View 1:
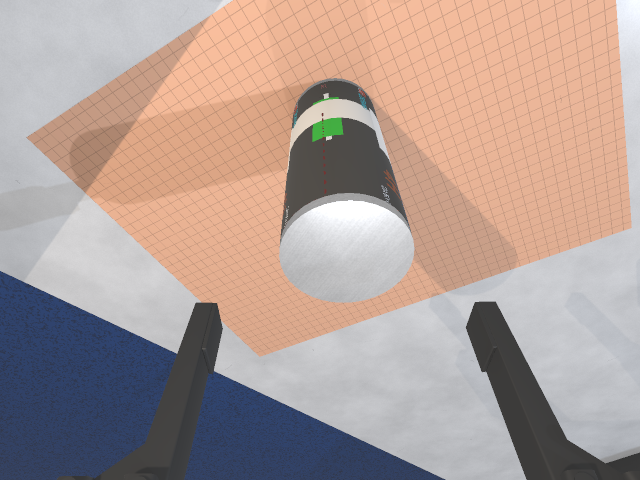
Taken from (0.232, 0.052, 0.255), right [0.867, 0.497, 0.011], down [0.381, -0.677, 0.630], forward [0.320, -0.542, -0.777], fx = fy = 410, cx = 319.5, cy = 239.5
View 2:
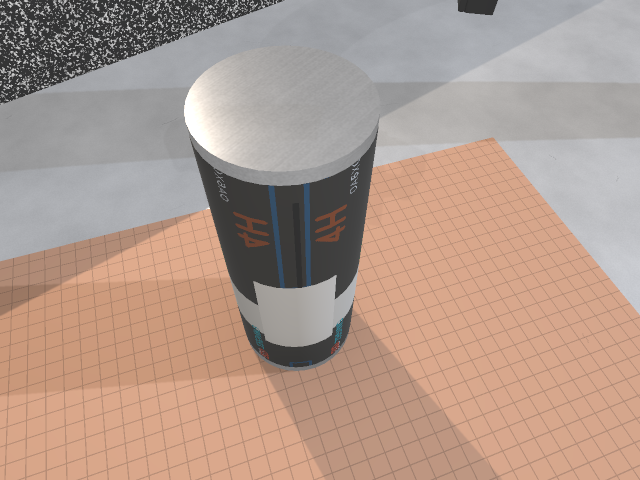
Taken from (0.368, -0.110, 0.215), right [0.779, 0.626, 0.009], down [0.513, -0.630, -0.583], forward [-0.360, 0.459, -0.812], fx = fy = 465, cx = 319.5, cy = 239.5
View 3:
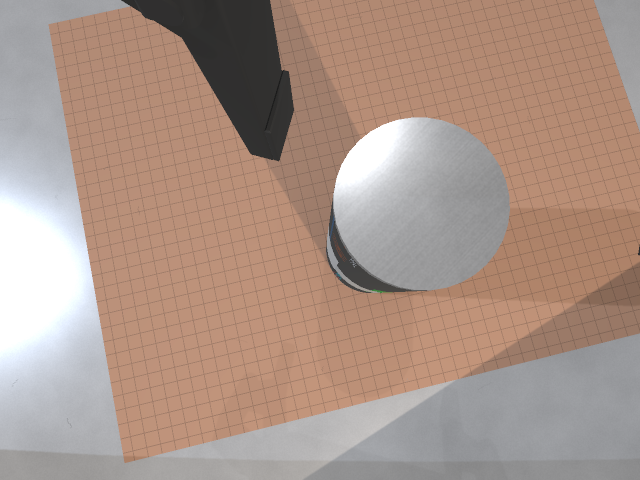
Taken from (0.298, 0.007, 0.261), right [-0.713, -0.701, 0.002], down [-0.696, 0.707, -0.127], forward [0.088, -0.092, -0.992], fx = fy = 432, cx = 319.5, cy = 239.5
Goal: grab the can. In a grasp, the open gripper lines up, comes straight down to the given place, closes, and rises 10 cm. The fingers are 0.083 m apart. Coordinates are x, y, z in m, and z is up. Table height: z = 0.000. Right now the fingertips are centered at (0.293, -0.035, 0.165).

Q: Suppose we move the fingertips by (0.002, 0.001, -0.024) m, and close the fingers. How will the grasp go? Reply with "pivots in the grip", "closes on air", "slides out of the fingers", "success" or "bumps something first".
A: closes on air

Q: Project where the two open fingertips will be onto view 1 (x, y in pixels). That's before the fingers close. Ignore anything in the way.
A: (238, 266) and (458, 266)
